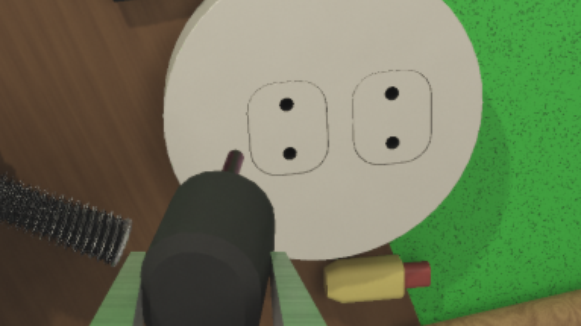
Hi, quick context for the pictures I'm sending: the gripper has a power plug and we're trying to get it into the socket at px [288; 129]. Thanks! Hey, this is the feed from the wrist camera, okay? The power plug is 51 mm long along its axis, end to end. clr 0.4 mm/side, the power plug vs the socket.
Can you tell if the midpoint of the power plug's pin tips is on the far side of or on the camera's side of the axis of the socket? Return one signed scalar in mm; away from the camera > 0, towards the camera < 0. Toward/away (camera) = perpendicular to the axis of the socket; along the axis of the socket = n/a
-20
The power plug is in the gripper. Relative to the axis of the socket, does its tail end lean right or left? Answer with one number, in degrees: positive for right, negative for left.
-13
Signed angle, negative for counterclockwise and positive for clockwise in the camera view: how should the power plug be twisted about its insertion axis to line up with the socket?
-6°
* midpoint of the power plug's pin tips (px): [235, 189]
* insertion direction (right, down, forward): [-0.04, -0.35, 0.93]
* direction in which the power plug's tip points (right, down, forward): [0.18, -0.42, 0.89]
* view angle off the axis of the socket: 21 degrees
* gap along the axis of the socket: 81 mm
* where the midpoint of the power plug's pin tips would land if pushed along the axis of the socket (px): [219, 95]
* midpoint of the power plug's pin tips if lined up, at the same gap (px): [329, 232]
